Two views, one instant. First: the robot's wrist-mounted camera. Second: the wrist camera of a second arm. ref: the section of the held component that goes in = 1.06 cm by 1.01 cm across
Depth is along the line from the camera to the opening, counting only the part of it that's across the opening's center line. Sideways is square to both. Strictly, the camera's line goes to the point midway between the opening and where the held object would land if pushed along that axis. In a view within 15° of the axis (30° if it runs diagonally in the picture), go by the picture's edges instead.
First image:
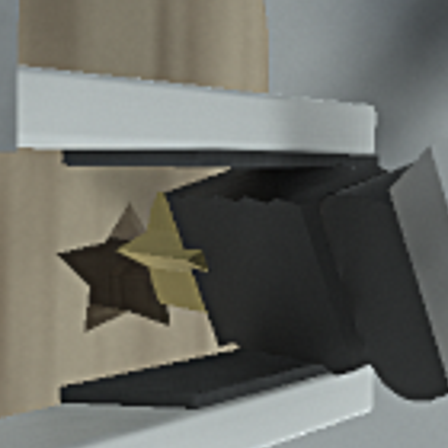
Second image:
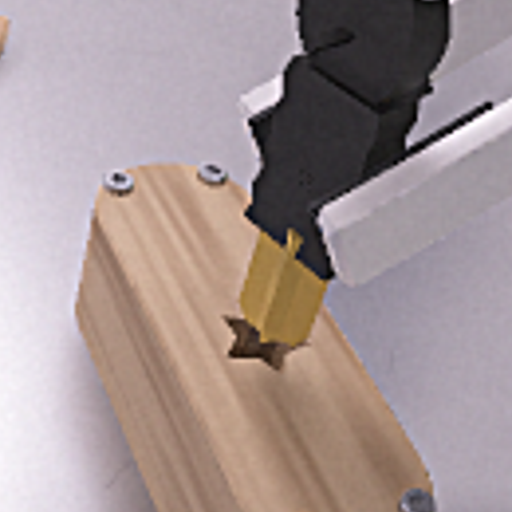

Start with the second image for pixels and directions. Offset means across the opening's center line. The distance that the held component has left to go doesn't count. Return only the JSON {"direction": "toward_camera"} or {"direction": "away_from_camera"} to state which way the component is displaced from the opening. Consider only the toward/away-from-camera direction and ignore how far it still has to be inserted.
{"direction": "toward_camera"}
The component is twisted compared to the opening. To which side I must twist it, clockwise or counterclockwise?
Clockwise
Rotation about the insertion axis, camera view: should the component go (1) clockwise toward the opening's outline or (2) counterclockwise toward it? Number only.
1
